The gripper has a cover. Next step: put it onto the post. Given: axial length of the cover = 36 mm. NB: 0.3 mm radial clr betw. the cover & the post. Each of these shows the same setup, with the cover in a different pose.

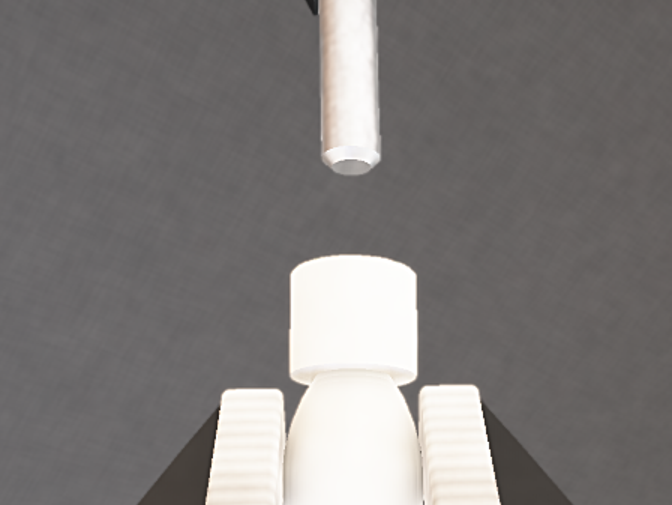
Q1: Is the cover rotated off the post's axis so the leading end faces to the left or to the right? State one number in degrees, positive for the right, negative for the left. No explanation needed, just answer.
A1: 1

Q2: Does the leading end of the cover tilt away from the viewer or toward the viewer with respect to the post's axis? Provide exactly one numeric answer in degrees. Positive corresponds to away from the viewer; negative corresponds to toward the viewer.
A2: 0
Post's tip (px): [351, 167]
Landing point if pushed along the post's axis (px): [351, 173]
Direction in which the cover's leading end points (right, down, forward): [-0.01, -0.99, 0.16]

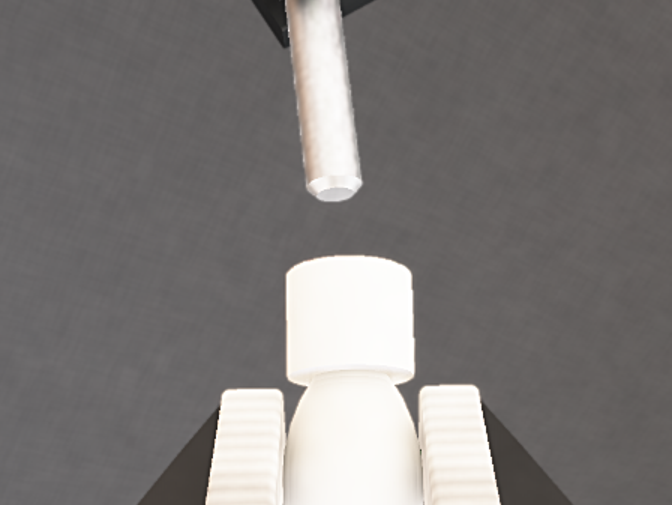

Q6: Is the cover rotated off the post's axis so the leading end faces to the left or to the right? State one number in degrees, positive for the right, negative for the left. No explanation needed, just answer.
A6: 5

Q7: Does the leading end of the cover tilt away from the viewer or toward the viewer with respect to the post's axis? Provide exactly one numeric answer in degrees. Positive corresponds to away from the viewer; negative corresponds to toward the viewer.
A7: 0
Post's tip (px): [335, 194]
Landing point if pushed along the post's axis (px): [337, 177]
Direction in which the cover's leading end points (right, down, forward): [-0.04, -0.99, 0.15]
